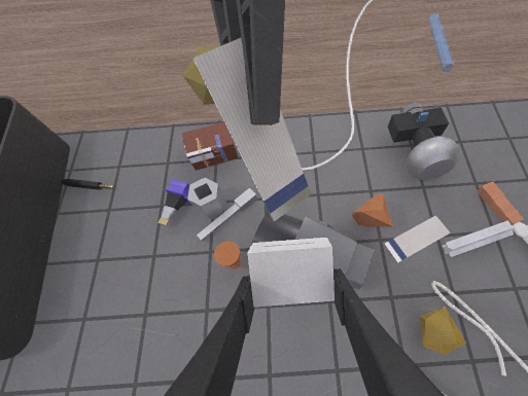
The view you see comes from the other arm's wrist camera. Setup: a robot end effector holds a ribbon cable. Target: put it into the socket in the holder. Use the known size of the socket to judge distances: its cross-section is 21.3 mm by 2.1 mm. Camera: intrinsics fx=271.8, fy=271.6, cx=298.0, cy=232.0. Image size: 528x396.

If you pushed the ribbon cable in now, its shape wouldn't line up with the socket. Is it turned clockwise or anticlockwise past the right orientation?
It's turned anticlockwise past it.
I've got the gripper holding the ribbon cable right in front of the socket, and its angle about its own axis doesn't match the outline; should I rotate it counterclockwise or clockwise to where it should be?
Rotate it 32° clockwise.
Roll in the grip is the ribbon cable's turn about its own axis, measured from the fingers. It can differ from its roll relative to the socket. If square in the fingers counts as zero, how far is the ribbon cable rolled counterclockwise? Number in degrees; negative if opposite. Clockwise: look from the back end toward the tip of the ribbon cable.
-2
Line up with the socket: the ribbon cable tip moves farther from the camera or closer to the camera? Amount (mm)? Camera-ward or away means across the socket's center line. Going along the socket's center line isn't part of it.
0 mm
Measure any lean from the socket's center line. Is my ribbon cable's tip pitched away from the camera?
Yes.
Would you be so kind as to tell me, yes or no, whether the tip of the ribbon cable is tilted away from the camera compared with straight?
Yes
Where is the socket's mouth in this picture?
[289, 244]
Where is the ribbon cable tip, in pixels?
[292, 206]
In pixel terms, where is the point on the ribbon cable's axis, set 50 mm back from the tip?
[237, 76]
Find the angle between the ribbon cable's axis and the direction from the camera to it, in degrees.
60 degrees
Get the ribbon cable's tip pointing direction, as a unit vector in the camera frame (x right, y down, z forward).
[0.33, 0.75, 0.58]
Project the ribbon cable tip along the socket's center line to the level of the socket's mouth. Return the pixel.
[295, 243]
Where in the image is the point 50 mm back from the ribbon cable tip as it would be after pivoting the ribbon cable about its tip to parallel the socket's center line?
[282, 73]
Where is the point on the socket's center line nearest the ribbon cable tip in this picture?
[286, 207]
